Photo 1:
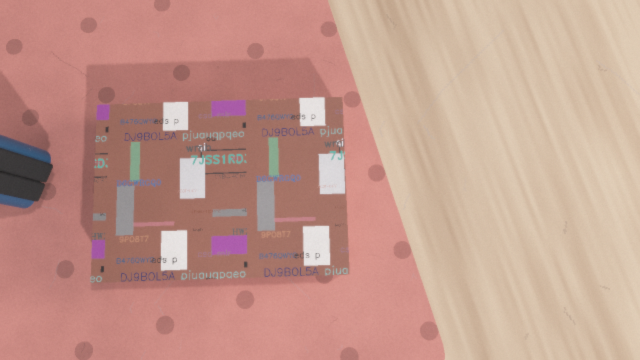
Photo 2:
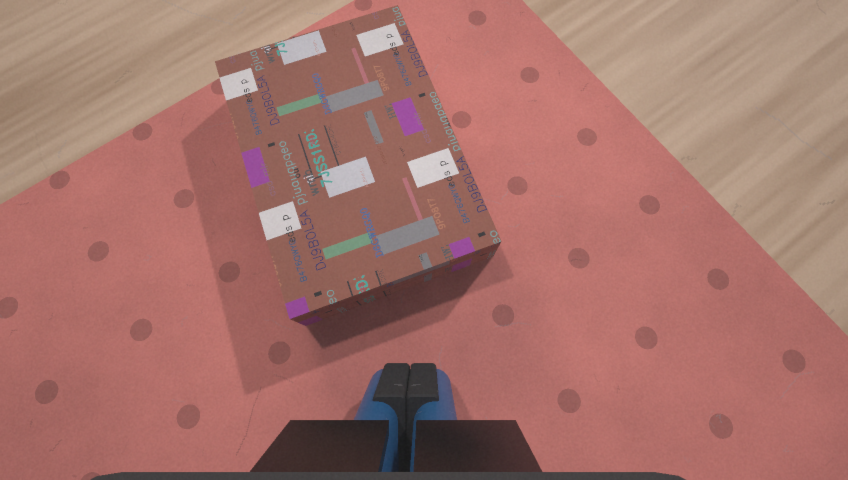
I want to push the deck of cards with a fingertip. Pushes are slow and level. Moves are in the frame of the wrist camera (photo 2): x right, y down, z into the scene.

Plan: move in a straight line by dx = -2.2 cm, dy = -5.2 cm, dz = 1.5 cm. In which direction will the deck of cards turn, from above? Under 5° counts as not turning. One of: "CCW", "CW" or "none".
CW
